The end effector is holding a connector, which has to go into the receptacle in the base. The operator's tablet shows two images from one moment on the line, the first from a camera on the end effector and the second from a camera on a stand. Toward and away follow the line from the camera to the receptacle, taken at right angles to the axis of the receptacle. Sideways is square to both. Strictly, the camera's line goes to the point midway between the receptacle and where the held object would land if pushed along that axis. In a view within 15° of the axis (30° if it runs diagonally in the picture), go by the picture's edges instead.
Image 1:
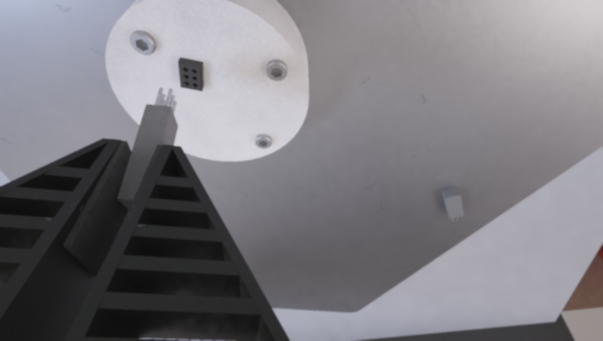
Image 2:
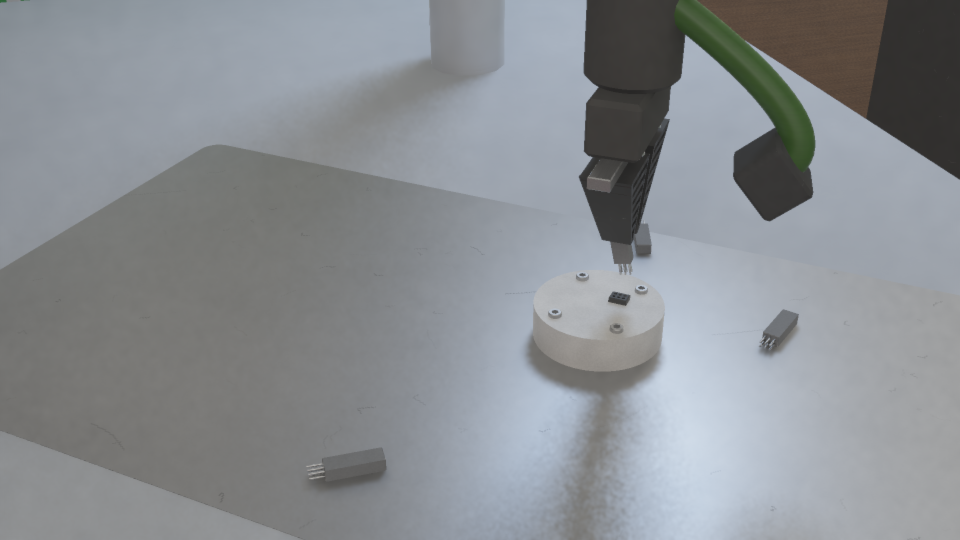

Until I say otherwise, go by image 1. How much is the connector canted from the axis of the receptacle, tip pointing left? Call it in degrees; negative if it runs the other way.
+7
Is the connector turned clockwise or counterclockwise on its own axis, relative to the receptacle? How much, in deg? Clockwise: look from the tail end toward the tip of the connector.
counterclockwise, 4°
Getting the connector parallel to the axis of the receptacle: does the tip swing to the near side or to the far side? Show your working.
Tip at x=168, y=95
10 mm back along its center line: x=160, y=124
If it were straight, that would be at x=157, y=118
The difference has a component of 4.4 px to the far side
At about 2.59 px/mm, that's 4.4 / 2.59 = 1.7 mm
Its tail end leans asin(1.7 / 10) = 10° that way, so its tip points to the near side
=> far side
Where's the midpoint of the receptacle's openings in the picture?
x=190, y=77
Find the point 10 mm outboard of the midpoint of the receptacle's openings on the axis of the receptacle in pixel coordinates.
x=182, y=97
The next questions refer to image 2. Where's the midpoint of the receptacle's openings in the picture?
x=619, y=295
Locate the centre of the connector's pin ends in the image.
x=626, y=273
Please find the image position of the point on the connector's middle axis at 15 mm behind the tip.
x=621, y=247
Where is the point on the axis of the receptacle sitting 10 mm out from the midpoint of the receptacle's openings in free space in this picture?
x=620, y=279
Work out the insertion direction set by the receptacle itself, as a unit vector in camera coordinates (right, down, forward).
[0.01, 0.86, 0.51]
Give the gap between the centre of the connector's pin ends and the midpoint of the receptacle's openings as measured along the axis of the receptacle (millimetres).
12.3 mm
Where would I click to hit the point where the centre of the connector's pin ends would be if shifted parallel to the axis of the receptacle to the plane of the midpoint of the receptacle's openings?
x=624, y=293
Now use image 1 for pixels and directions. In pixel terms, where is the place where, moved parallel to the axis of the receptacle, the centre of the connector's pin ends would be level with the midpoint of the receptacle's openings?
x=179, y=70
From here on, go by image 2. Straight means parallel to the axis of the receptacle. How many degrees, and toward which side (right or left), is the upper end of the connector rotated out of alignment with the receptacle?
12° to the left
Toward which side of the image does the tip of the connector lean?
Right
